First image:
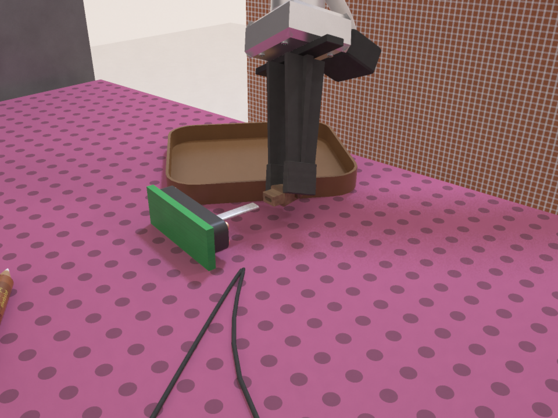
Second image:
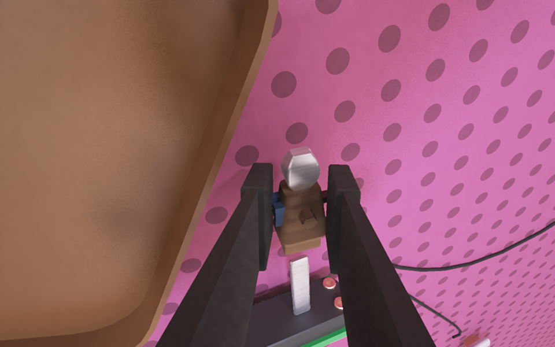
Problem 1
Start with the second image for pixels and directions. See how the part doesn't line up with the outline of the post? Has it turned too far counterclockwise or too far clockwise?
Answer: clockwise
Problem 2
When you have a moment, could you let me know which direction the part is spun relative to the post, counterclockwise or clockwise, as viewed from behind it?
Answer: Clockwise
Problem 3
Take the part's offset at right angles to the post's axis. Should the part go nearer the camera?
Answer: No
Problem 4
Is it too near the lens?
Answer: Yes
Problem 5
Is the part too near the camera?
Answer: Yes
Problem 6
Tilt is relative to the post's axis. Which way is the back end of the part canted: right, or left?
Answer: It's canted right.
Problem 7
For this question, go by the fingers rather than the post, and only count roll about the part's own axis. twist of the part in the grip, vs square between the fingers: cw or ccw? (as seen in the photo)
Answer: ccw
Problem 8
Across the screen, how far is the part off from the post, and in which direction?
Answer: 0.7 mm to the right
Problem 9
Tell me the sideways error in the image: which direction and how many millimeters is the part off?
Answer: Right, 0.7 mm
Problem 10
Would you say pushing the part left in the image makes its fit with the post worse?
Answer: No
